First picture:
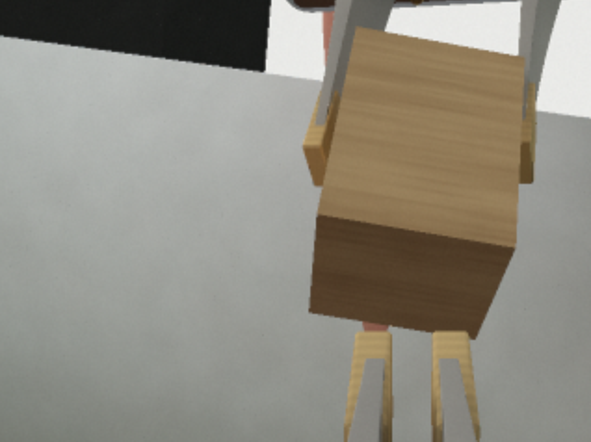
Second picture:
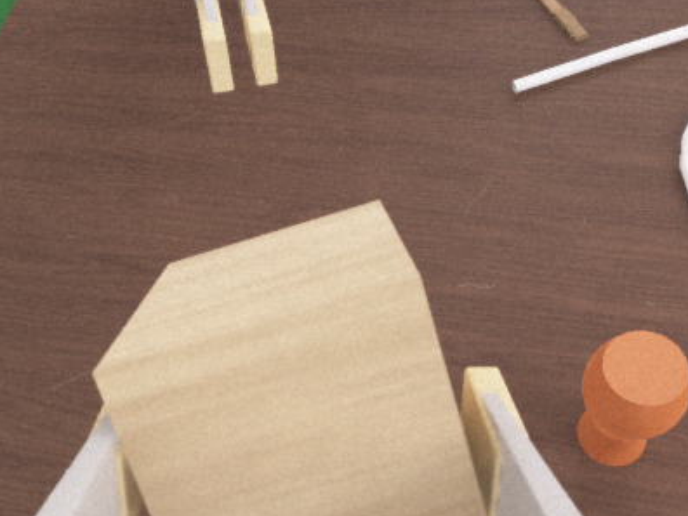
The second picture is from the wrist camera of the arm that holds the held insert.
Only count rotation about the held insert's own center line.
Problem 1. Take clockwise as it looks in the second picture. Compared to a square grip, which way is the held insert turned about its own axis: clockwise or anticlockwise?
Anticlockwise
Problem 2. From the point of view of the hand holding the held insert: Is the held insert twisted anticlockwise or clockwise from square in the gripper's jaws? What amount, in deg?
Anticlockwise, 17.1 degrees
